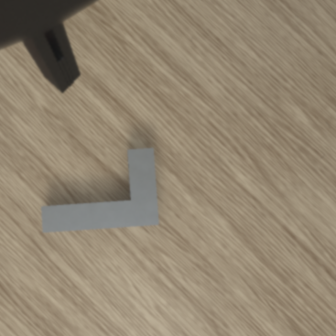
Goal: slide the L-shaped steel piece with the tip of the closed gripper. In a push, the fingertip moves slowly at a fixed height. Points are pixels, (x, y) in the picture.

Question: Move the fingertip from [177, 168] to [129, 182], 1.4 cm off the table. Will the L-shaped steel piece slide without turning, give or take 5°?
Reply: No
